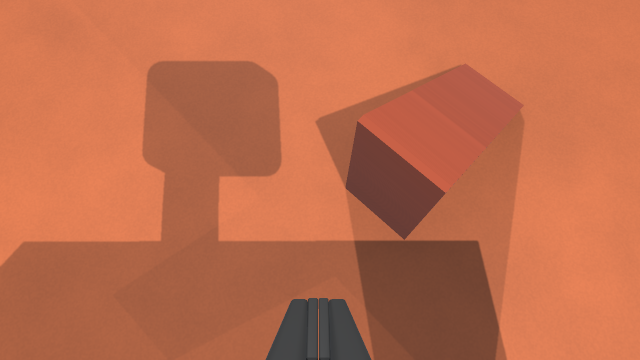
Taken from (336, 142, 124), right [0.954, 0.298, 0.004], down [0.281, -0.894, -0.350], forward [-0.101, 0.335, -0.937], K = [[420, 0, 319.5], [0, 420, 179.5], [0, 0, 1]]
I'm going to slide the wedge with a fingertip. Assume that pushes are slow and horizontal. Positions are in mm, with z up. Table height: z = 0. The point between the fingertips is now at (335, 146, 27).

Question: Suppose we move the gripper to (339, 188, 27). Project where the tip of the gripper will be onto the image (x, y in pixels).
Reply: (386, 153)

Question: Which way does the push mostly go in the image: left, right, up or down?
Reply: up

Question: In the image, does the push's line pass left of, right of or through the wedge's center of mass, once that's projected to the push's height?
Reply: Left of it

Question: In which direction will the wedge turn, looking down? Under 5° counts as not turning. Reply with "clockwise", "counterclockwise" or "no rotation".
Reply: clockwise

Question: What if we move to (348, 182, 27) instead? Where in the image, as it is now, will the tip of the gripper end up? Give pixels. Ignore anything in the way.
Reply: (414, 185)

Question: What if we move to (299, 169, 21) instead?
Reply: (216, 183)

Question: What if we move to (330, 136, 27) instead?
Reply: (285, 353)

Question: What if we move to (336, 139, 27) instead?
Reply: (315, 347)

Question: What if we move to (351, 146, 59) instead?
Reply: (428, 341)
